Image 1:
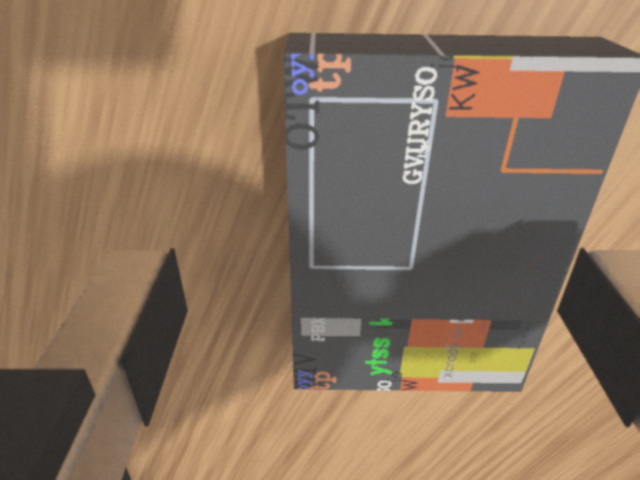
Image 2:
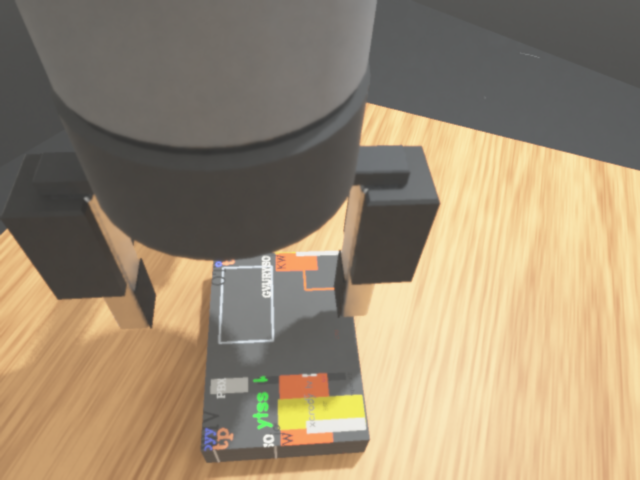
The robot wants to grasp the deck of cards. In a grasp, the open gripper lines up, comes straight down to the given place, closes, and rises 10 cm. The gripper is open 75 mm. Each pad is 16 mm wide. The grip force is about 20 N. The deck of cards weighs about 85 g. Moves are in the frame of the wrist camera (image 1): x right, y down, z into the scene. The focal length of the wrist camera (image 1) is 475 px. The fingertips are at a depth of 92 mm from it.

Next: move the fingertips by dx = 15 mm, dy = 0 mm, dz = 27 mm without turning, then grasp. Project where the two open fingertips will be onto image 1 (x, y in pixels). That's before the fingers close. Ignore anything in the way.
(271, 270) and (569, 270)

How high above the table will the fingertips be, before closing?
11 mm

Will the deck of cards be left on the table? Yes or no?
No

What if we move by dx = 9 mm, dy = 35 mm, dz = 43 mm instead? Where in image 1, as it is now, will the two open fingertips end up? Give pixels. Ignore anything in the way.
(256, 390) and (519, 391)

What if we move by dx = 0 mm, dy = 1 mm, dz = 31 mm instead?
(216, 273) and (504, 273)

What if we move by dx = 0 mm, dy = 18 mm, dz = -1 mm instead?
(180, 375) and (569, 376)

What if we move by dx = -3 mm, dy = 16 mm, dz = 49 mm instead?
(219, 321) and (471, 321)
